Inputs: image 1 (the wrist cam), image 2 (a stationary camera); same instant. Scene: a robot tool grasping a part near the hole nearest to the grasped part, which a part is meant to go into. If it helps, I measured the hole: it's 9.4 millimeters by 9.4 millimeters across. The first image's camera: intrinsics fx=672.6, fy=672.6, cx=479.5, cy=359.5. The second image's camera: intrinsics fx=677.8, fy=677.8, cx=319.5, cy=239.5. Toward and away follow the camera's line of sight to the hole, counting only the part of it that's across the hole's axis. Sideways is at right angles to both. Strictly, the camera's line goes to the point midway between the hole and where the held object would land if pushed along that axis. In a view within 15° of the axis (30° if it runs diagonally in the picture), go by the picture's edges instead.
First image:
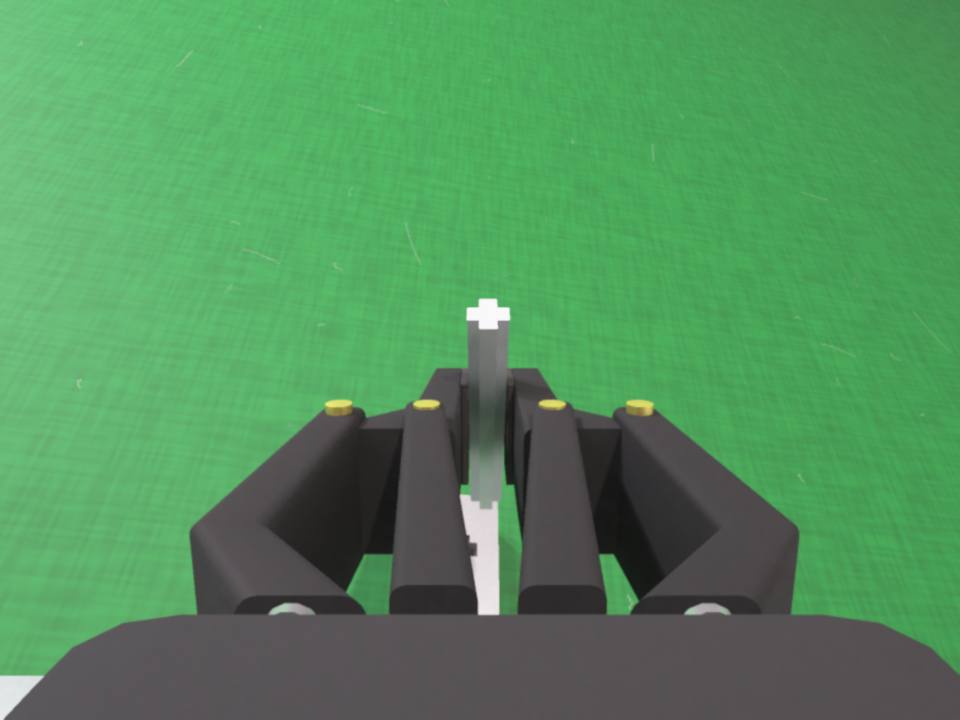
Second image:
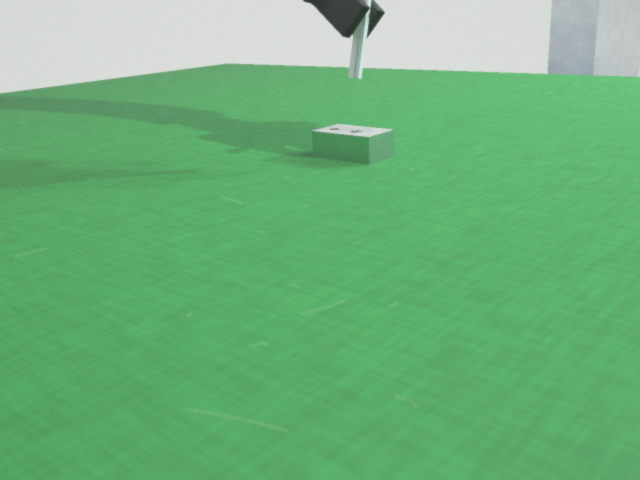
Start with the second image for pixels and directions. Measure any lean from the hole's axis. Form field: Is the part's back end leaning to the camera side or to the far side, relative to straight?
The back end leans 8° to the far side.
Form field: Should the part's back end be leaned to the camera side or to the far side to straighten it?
The back end should be leaned 8° to the camera side.
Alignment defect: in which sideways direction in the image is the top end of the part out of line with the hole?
Right
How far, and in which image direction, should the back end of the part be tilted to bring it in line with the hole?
9° to the left
